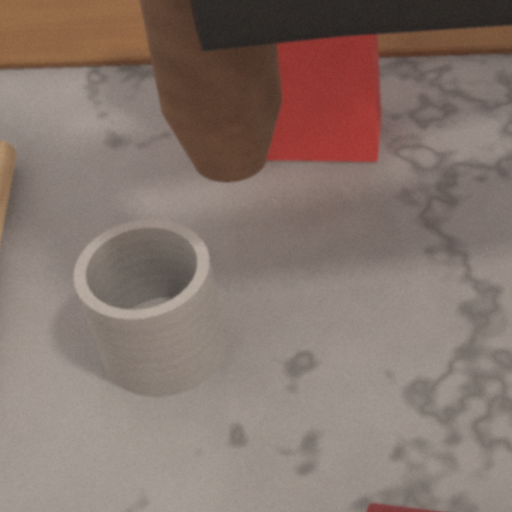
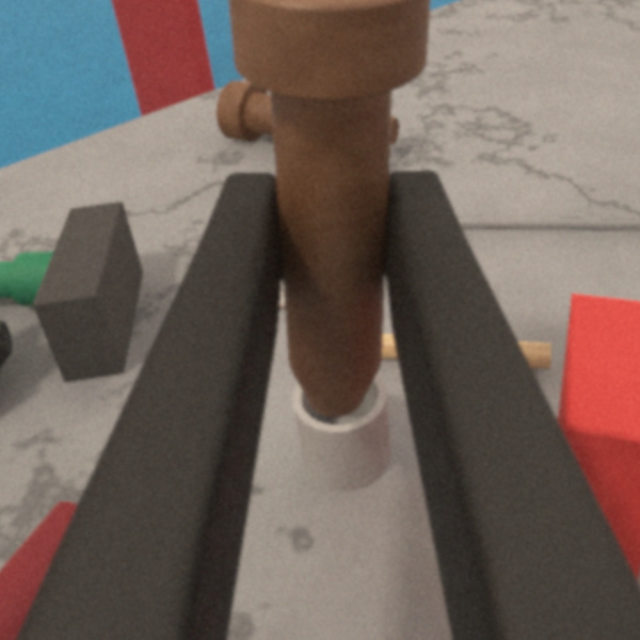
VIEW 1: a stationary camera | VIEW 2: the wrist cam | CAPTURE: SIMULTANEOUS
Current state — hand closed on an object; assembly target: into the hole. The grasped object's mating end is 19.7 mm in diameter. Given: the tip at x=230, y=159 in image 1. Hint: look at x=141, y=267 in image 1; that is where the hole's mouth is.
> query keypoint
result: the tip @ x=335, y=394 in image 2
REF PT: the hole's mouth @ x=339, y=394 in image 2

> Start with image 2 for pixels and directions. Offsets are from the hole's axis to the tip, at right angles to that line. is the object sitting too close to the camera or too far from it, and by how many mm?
too close to the camera, 19.2 mm

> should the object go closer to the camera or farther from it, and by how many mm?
farther from the camera, 19.2 mm

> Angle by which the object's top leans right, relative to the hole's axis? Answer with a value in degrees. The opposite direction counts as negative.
4

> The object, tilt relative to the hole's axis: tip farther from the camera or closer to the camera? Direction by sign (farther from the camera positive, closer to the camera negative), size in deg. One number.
2

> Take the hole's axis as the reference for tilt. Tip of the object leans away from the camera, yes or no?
Yes
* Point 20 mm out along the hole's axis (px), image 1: x=117, y=185
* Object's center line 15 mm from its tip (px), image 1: x=219, y=83
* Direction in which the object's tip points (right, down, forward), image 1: [0.00, 0.68, 0.73]
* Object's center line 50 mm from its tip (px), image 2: x=332, y=203
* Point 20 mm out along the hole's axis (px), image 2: x=332, y=335
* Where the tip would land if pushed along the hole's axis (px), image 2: x=343, y=455
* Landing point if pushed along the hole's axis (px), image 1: x=245, y=242

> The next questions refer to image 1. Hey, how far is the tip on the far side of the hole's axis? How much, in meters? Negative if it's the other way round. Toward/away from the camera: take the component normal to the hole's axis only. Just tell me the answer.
0.0005
